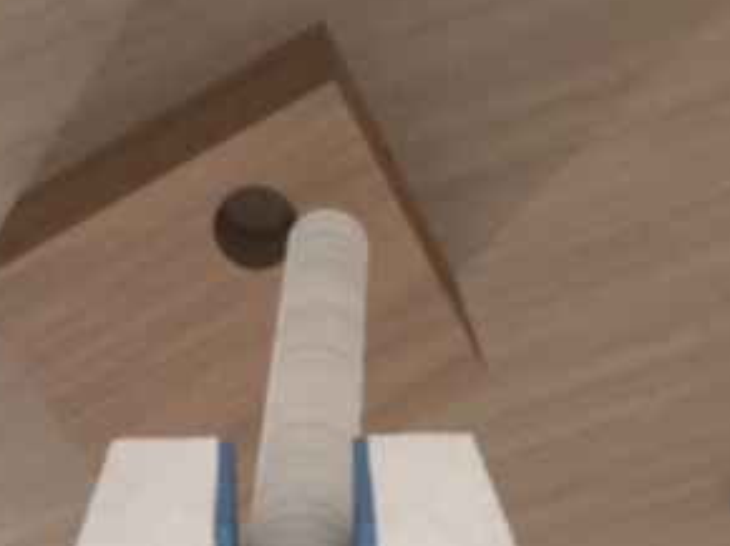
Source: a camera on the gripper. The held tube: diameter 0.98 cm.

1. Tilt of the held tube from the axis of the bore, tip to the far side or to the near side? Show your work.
If it were straight, the held tube would be seen about 17° from end-on
It's seen about 27° from end-on
Its rear end leans 27 - 17 = 10° to the far side, so its tip points to the near side
Answer: Near side
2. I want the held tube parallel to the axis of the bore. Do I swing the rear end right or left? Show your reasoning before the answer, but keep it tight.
Tip at [328, 245]
50 mm back along its center line: [307, 480]
If it were straight, that would be at [344, 408]
The difference has a component of 38.7 px left
At about 10.48 px/mm, that's 38.7 / 10.48 = 3.7 mm
Its rear end leans asin(3.7 / 50) = 4° that way, so its tip points right
Answer: Right
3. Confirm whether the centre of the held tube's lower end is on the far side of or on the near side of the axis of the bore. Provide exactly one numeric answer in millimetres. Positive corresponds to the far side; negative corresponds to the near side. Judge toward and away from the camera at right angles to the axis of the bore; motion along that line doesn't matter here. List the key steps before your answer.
Tip at [328, 245], bore at [256, 228]
Gap along the axis ≈ 11.0 mm
Pushed straight in, it lands at [325, 220]
Its miss has a component of 7.2 px to the near side
Scale that way ≈ 7.5 px/mm
Offset = 7.2 / 7.5 = 1.0 mm
Answer: -1.0
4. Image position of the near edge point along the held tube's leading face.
[327, 209]
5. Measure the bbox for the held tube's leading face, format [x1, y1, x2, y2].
[289, 209, 367, 281]
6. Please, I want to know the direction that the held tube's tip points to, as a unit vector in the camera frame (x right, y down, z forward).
[0.02, -0.64, 0.77]
